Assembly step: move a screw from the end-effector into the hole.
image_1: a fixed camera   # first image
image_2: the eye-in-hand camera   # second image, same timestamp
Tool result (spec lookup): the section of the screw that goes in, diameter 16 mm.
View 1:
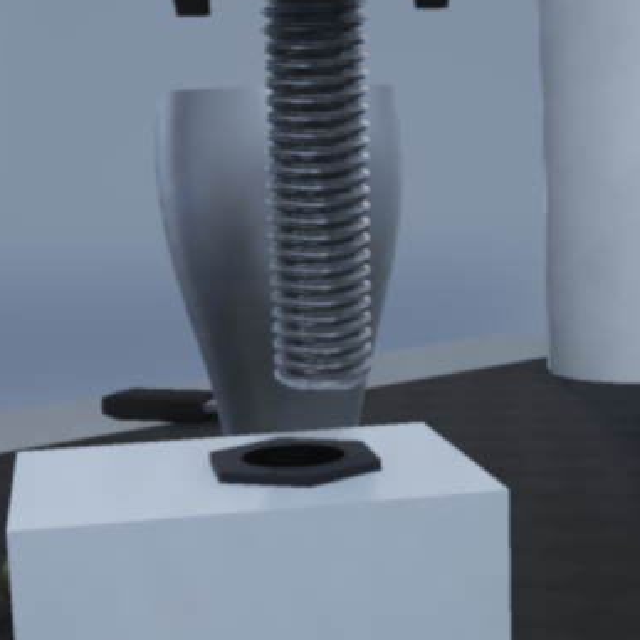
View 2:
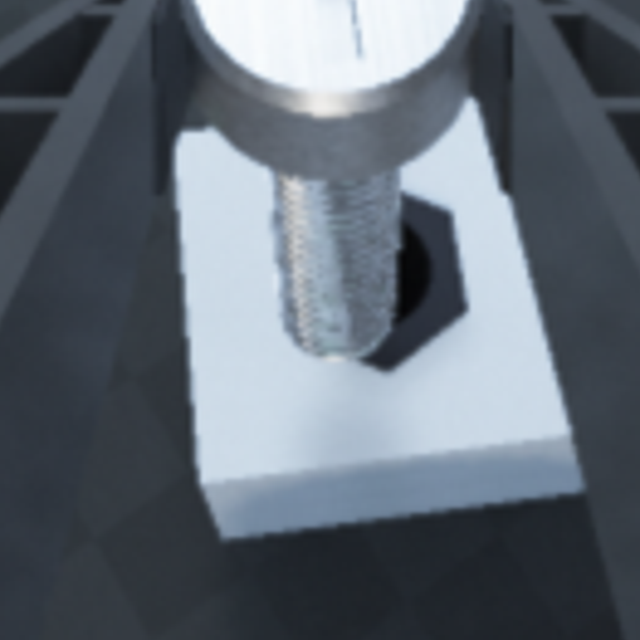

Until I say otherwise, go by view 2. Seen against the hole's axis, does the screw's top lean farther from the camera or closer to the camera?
farther
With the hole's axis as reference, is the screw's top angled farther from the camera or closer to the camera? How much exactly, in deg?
9.6° farther
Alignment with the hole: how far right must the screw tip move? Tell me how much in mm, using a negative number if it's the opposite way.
5
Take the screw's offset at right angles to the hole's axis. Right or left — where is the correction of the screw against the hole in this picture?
Right
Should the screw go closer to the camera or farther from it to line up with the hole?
Farther
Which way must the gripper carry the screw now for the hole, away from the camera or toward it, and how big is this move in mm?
Away from the camera, 9 mm.
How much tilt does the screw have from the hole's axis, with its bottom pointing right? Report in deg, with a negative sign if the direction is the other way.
0.2
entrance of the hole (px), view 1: x=293, y=455
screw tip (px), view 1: x=323, y=376
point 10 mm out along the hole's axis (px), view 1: x=291, y=392
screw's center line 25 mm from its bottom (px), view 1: x=319, y=223
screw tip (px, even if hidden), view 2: x=335, y=308
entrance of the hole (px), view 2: x=374, y=269
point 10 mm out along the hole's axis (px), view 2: x=375, y=248
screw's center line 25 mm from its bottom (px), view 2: x=334, y=219
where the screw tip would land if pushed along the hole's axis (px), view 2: x=336, y=330
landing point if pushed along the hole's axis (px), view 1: x=325, y=442
